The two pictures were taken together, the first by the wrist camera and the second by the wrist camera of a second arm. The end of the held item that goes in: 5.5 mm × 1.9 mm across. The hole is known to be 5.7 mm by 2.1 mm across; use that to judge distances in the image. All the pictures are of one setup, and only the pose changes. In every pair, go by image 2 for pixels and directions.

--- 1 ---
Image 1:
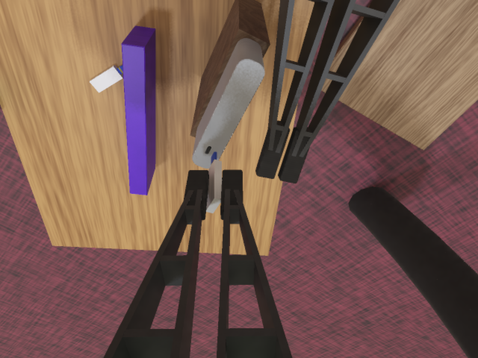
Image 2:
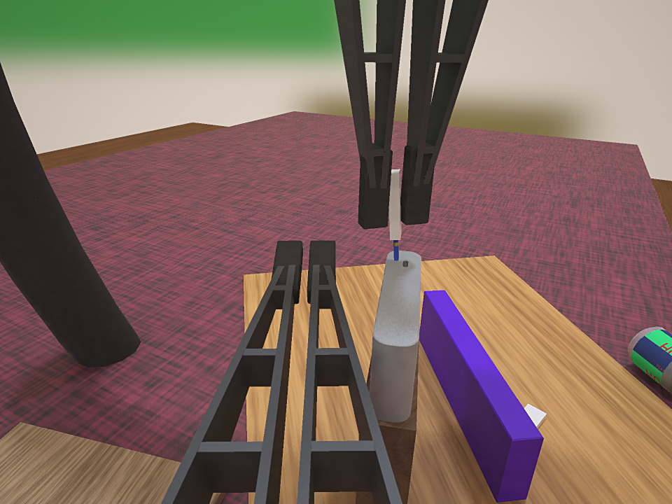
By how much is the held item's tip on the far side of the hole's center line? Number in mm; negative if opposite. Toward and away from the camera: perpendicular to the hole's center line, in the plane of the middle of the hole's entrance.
+0.5
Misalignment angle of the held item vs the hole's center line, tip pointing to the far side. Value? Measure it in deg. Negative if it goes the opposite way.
-8
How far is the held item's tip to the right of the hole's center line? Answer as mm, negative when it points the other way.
-3.8

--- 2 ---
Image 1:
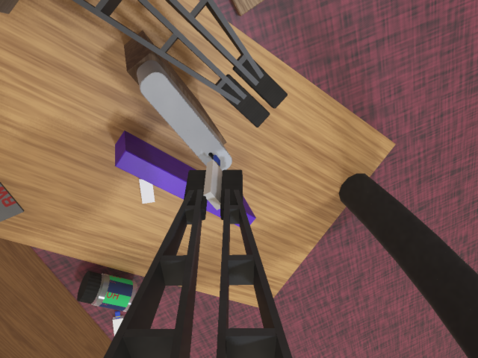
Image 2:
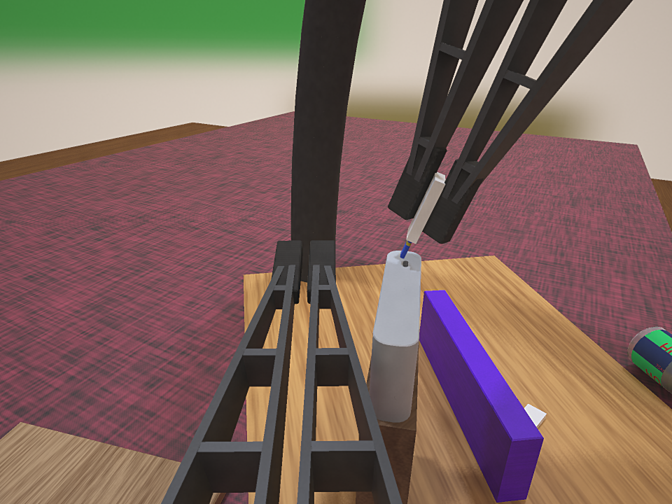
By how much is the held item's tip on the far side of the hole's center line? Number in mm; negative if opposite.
+1.2
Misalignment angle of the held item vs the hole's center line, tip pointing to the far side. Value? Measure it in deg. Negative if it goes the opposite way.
+2
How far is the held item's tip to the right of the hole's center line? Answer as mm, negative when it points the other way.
-1.5

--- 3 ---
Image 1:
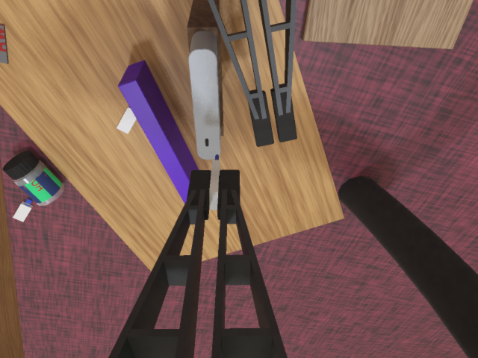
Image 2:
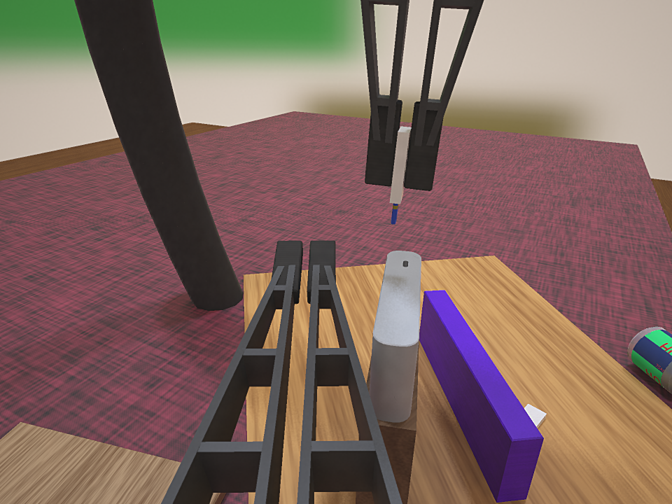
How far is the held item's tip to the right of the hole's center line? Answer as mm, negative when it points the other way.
-6.0
